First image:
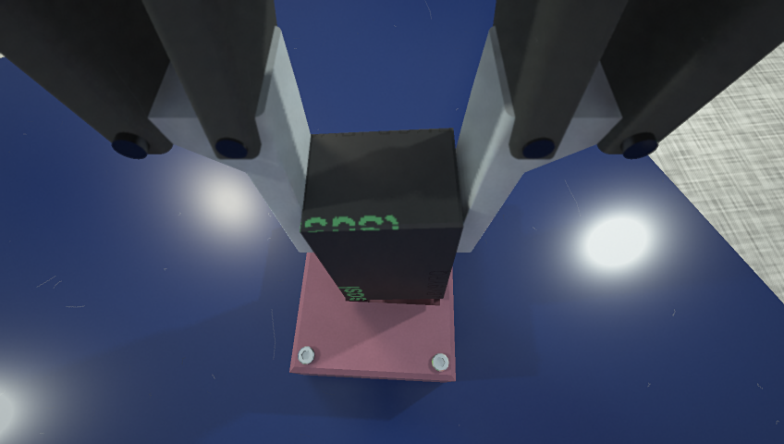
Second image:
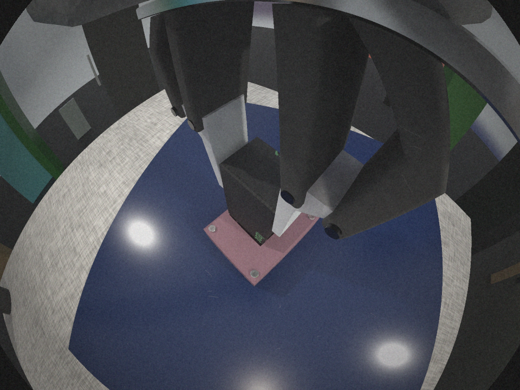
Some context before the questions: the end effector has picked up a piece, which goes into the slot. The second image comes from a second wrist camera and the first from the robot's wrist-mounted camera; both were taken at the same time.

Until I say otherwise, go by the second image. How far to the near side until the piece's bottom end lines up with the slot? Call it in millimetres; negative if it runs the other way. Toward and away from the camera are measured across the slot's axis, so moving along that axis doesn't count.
0.1

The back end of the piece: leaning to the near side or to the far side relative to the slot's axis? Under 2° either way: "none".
near side

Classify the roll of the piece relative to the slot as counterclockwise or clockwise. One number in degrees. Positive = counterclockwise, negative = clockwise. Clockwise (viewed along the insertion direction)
3

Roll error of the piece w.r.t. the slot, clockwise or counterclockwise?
counterclockwise

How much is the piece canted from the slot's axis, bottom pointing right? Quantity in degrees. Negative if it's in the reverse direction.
-2

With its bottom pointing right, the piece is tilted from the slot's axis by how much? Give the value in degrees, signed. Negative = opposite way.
-2
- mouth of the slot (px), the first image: [393, 268]
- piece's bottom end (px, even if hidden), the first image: [394, 265]
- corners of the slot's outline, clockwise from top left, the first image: [351, 234], [439, 238], [440, 305], [345, 301]
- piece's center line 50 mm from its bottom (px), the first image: [384, 199]
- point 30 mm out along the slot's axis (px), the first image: [395, 239]
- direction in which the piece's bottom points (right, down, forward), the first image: [0.07, 0.44, 0.89]
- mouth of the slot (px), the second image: [256, 219]
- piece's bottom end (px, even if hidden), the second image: [256, 216]
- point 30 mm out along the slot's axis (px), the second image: [257, 199]
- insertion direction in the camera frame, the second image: [-0.04, 0.51, 0.86]
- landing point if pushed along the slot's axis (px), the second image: [256, 218]
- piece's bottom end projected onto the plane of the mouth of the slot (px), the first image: [394, 268]
